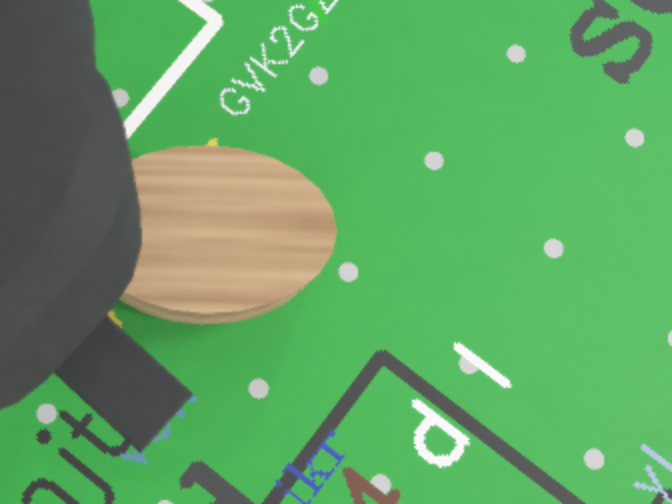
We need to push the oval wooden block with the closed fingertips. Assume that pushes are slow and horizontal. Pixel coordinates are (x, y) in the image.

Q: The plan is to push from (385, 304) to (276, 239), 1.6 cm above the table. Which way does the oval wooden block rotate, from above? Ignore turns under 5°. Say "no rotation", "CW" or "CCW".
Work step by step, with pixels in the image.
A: In the image, it goes mostly left.
The center of mass is at (204, 239).
The push's line passes above the center of mass.
Pushing left, above the center of mass, turns it counterclockwise.
Answer: CCW
